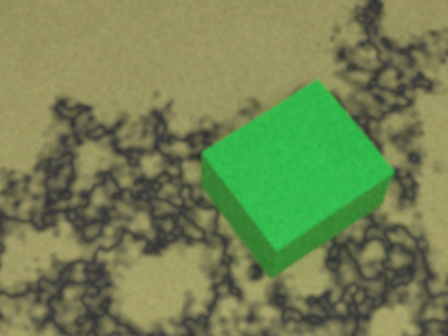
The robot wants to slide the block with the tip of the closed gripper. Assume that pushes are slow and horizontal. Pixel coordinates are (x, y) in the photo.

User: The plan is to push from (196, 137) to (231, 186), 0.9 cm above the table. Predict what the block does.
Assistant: It slides, and turns counterclockwise by about 20° (seen from above).
